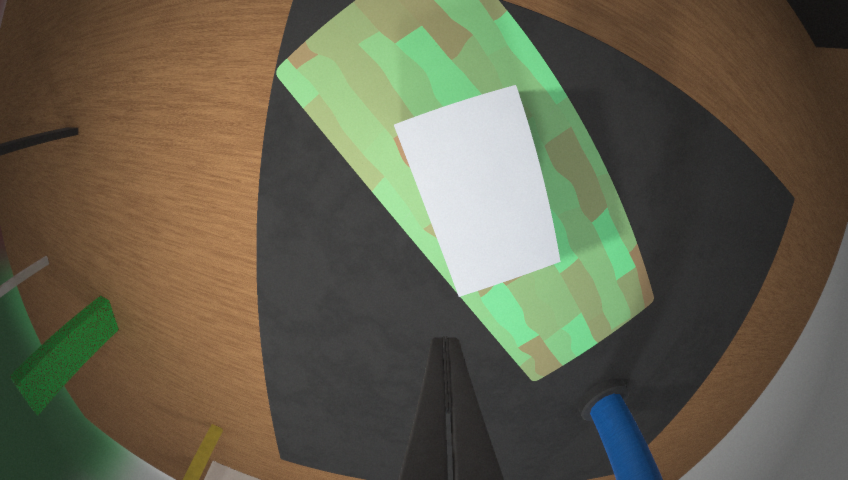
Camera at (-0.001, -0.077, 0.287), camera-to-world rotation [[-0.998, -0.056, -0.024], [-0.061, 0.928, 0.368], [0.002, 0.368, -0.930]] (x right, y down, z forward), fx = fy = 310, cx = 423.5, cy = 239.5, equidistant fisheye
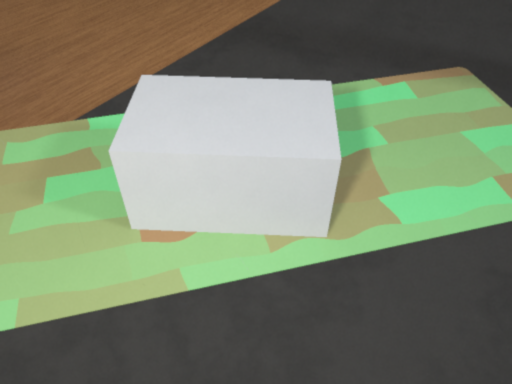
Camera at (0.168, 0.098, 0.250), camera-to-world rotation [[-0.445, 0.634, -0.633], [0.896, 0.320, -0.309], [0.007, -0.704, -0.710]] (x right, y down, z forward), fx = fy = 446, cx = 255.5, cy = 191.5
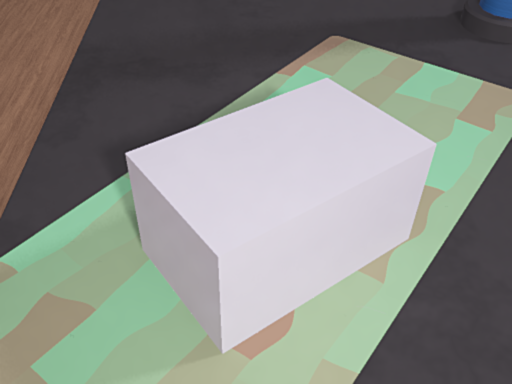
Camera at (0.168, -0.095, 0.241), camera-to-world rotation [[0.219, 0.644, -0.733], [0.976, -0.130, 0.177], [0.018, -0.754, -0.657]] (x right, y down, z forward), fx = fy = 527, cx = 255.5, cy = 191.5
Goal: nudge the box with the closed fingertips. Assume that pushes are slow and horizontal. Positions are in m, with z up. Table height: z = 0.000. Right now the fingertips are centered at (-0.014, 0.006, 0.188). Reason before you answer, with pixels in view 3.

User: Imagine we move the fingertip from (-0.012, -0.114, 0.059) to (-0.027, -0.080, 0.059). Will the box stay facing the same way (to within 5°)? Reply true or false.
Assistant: Center of mass: (280, 200)
Path: (125, 242) to (193, 210)
The line of the push goes through the center of mass.
That leaves almost no lever to turn it.
Answer: true
